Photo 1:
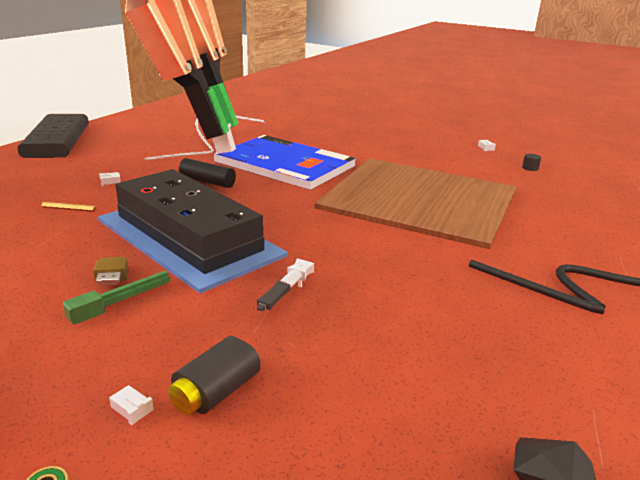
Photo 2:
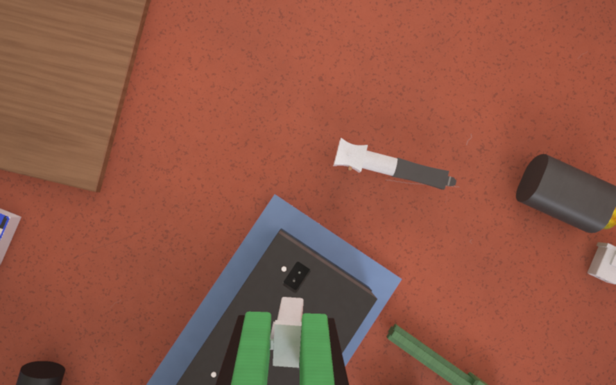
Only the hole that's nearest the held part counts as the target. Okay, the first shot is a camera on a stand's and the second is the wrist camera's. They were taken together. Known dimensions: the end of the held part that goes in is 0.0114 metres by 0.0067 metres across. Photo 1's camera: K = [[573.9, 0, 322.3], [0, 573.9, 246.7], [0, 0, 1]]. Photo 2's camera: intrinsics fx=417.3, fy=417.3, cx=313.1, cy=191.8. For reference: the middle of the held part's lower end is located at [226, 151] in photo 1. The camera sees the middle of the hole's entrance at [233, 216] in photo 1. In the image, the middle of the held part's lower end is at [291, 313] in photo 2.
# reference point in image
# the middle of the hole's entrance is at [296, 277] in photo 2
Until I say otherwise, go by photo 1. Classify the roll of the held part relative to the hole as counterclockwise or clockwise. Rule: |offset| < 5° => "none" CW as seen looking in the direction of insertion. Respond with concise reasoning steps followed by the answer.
Across its leading end, its midline runs from [219, 152] to [234, 150]
Matched to the hole, that would run from [221, 151] to [231, 151]
So it's rolled about 30° counterclockwise
=> counterclockwise
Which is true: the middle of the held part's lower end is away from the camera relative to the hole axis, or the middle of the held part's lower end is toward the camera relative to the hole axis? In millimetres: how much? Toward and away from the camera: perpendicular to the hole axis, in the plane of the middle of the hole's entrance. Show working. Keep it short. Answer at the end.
Leading end at [226, 151], hole at [233, 216]
Gap along the axis ≈ 46.6 mm
Pushed straight in, it lands at [229, 215]
Its miss has a component of 1.4 px away from the camera
Scale that way ≈ 0.62 px/mm
Offset = 1.4 / 0.62 = 2.3 mm
=> away, 2.3 mm
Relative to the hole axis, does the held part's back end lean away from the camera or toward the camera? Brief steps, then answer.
Leading end at [226, 151]
10 mm back along its center line: [222, 136]
If it were straight, that would be at [225, 136]
The difference has a component of 0.7 px away from the camera
At about 0.47 px/mm, that's 0.7 / 0.47 = 1.5 mm
Its back end leans asin(1.5 / 10) = 9° that way, so its leading end points toward the camera
=> away
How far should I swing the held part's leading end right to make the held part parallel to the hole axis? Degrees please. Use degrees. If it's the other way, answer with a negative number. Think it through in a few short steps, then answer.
Leading end at [226, 151]
10 mm back along its center line: [222, 136]
If it were straight, that would be at [225, 136]
The difference has a component of 3.7 px left
At about 1.55 px/mm, that's 3.7 / 1.55 = 2.4 mm
Its back end leans asin(2.4 / 10) = 14° that way, so its leading end points right
=> -14
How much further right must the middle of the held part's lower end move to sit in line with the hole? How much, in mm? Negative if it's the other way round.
+3.1
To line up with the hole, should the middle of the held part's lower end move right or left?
right
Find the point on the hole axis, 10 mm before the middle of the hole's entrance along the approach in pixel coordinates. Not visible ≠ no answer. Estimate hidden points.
[233, 203]
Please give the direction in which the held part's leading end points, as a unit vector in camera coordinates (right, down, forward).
[0.22, 0.91, 0.36]
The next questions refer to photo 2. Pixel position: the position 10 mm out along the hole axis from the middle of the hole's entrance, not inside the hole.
[296, 281]
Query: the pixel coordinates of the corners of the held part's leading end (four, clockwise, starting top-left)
[281, 296], [303, 297], [301, 330], [280, 329]
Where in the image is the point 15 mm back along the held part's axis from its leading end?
[287, 342]
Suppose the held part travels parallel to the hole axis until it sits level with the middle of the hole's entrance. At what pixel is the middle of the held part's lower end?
[294, 286]
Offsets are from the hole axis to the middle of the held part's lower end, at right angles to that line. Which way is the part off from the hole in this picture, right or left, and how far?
Left, 1.0 mm
